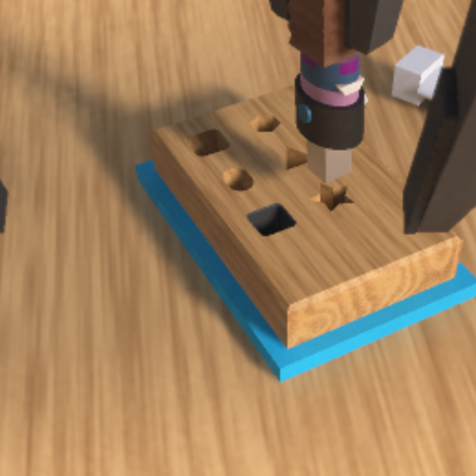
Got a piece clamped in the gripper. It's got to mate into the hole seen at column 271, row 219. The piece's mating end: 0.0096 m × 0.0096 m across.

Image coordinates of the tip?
(329, 170)
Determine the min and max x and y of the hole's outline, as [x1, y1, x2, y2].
[246, 203, 296, 236]
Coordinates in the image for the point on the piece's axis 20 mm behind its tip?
(329, 108)
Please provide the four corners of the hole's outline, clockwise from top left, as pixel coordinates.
(246, 214), (278, 203), (296, 224), (263, 236)
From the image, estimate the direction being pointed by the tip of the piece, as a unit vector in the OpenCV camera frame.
[0.05, 0.64, 0.77]
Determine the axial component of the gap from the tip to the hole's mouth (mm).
12
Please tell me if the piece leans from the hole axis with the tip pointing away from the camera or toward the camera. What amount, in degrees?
1° toward
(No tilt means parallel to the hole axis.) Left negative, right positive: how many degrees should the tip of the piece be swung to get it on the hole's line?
-2°
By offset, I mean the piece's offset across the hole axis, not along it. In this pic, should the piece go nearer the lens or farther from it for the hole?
Nearer
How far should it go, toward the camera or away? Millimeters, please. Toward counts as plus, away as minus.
+8 mm
